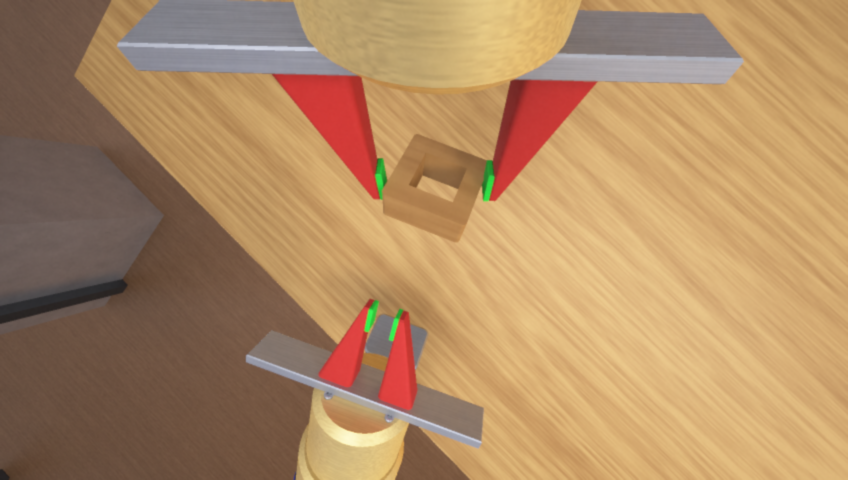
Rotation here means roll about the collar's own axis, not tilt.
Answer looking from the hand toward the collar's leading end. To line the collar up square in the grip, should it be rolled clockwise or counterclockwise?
counterclockwise
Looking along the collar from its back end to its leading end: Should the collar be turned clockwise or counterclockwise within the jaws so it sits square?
counterclockwise
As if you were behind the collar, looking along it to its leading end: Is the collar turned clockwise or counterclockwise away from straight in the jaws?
clockwise
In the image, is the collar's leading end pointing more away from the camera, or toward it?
away
